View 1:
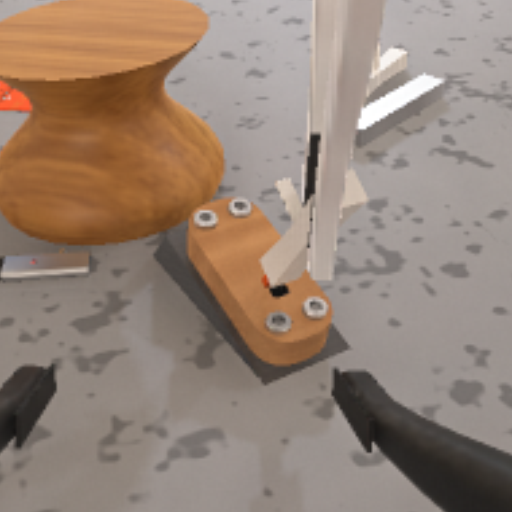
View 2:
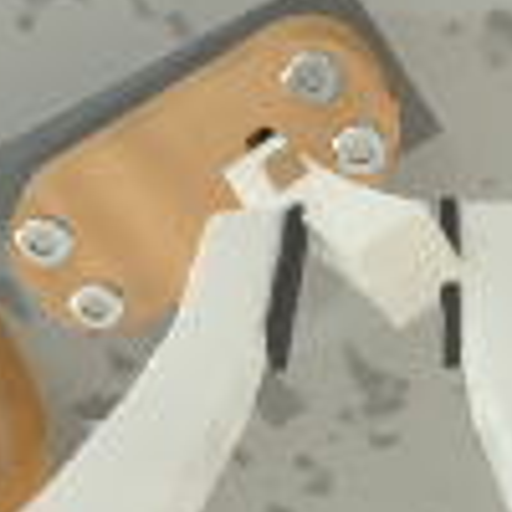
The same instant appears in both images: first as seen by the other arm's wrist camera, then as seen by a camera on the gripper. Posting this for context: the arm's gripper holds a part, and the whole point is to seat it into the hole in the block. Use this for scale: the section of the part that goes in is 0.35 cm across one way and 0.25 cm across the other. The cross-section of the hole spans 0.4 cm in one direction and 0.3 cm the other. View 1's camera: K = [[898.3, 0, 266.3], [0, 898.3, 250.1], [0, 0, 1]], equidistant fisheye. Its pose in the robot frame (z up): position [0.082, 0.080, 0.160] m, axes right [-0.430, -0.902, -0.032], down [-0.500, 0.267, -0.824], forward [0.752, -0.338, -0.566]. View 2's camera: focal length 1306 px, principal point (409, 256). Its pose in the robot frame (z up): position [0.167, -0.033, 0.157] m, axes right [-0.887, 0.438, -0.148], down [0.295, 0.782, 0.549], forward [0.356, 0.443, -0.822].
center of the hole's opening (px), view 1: (279, 290)
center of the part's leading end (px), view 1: (269, 281)
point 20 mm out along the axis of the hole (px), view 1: (289, 228)
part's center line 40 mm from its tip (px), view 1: (333, 203)
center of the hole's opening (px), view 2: (267, 147)
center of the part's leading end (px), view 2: (249, 169)
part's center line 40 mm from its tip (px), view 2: (382, 249)
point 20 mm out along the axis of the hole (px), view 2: (261, 226)
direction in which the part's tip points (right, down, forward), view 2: [-0.37, -0.21, 0.90]
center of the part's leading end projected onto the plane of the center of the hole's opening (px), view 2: (249, 167)
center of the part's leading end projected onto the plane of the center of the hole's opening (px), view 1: (269, 283)
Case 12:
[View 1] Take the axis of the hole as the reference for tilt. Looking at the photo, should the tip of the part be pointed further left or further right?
It should be pointed further right.
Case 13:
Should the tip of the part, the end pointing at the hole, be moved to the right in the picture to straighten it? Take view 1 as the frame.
Yes
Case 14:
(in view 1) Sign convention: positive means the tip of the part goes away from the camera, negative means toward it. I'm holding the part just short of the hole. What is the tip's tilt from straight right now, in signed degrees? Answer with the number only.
17
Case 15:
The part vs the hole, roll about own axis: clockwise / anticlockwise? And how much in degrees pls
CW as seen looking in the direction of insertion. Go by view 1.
Hard to tell from this view: somewhere between 25° clockwise and 13° anticlockwise. I'd look again from closer, or from another side.
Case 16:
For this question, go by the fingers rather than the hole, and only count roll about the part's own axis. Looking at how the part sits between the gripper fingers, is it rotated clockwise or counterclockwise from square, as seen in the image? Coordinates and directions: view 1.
Counterclockwise
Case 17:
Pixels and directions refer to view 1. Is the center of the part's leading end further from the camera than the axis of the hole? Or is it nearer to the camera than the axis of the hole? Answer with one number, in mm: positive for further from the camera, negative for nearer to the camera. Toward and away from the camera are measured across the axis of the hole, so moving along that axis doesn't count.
1.7
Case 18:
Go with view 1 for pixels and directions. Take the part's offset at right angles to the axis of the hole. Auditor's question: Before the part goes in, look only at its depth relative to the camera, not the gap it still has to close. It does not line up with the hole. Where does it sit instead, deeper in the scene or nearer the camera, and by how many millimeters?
Deeper in the scene, 1.7 mm
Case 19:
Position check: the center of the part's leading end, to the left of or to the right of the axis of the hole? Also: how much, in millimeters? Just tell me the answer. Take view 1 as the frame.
left, 2.5 mm
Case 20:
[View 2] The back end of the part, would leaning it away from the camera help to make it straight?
Yes
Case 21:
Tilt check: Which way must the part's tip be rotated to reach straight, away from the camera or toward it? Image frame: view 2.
The tip must be rotated 15° toward the camera.
